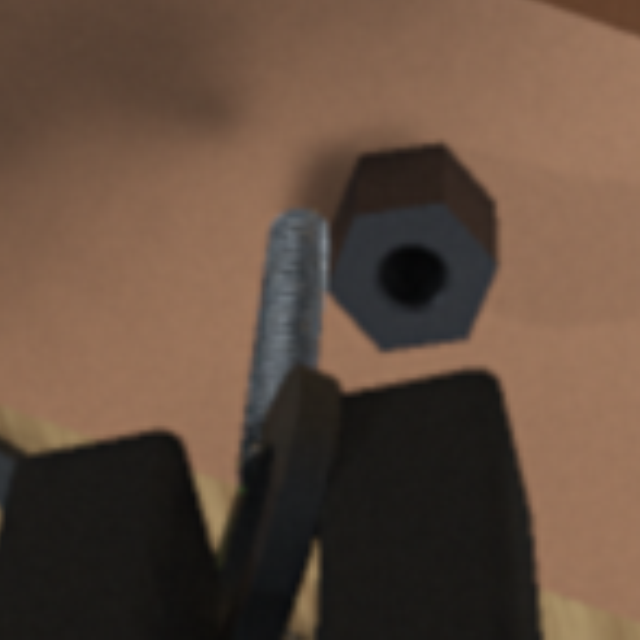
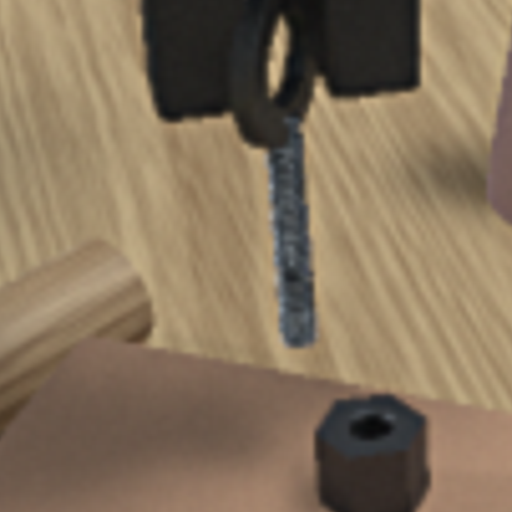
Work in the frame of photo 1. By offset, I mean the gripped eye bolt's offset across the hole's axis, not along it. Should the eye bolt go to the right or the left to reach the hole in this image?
The right

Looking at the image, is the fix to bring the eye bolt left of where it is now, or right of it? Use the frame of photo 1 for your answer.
The fix is to bring it right.

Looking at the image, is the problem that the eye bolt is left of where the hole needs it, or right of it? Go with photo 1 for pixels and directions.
It's left of it.

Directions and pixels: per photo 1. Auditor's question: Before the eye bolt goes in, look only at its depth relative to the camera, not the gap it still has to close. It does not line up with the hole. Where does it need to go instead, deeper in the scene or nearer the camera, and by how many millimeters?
Deeper in the scene, 6.1 mm

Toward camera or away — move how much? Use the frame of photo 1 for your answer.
6.1 mm away from the camera.

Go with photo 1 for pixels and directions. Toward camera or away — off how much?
6.1 mm toward the camera.
